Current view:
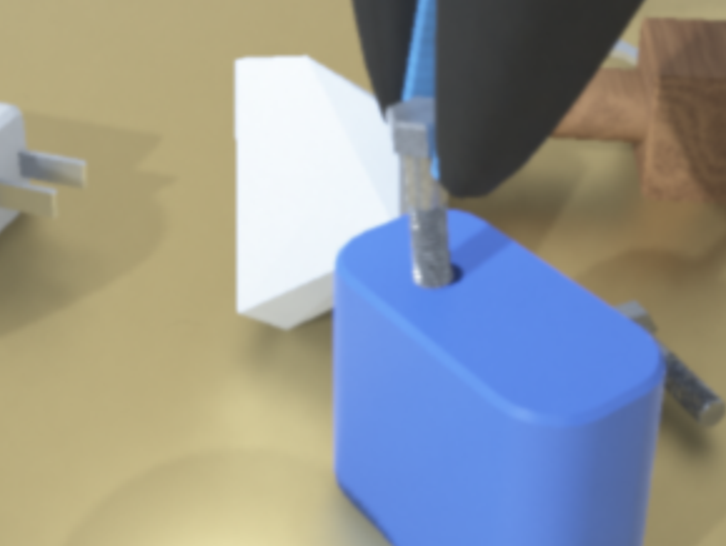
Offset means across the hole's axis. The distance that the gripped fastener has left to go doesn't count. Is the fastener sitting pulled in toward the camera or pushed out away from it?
Pulled in toward the camera, 2.3 mm.
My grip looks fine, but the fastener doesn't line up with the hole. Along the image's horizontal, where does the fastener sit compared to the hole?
To the left of it.
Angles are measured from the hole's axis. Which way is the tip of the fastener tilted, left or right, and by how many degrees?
Right, 5.2 degrees
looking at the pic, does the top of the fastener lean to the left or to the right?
left
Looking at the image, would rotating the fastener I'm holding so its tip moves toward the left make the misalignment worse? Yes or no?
No
